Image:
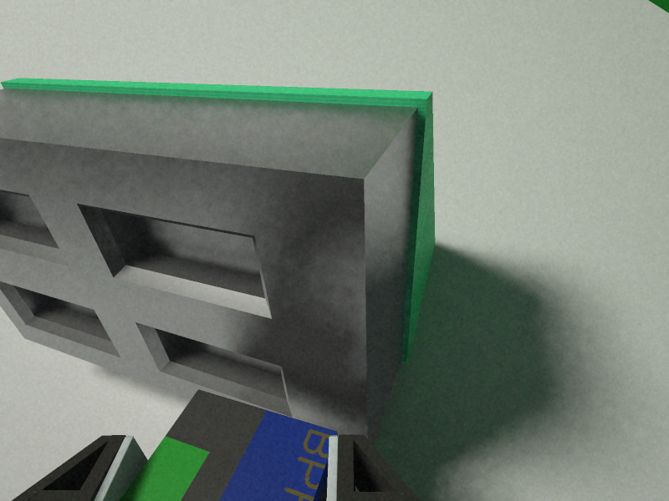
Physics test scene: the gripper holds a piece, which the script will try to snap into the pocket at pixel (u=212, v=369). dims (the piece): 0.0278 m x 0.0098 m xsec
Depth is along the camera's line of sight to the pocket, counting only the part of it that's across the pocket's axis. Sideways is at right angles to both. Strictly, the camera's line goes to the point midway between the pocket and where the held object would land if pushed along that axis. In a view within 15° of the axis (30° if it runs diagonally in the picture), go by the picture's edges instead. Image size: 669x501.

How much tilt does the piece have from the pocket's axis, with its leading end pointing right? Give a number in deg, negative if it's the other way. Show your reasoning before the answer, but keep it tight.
Leading end at (268, 423)
10 mm back along its center line: (240, 478)
If it were straight, that would be at (238, 476)
The difference has a component of 2.5 px right
At about 6.02 px/mm, that's 2.5 / 6.02 = 0.4 mm
Its tail end leans asin(0.4 / 10) = 2° that way, so its leading end points left
So: -2
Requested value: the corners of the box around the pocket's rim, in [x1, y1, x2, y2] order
[146, 331, 282, 408]
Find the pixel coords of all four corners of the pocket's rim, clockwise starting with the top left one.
(146, 331), (273, 370), (282, 408), (163, 367)
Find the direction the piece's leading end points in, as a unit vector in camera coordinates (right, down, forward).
[0.33, -0.57, 0.75]
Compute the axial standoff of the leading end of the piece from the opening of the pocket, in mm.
4.4 mm
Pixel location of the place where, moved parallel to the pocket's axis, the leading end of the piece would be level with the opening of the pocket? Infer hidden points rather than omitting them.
(279, 403)
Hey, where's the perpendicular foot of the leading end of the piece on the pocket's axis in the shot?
(198, 387)
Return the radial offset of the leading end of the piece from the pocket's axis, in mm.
15.1 mm
